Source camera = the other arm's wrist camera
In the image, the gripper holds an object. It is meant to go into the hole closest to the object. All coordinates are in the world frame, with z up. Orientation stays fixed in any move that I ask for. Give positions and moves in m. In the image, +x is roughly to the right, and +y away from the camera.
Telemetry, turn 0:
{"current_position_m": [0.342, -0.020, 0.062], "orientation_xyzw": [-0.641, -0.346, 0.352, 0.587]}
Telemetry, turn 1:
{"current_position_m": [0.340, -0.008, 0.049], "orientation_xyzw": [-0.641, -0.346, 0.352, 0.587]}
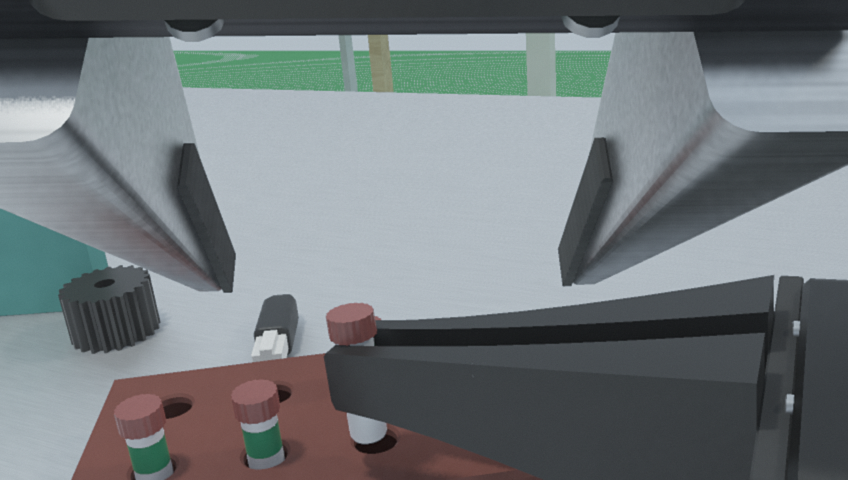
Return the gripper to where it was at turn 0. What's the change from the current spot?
[0.002, -0.012, 0.013]

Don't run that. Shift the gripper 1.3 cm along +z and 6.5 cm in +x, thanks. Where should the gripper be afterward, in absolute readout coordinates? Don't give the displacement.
[0.405, -0.008, 0.062]

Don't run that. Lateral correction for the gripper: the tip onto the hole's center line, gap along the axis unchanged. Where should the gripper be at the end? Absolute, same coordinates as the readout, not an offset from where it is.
[0.341, 0.002, 0.049]
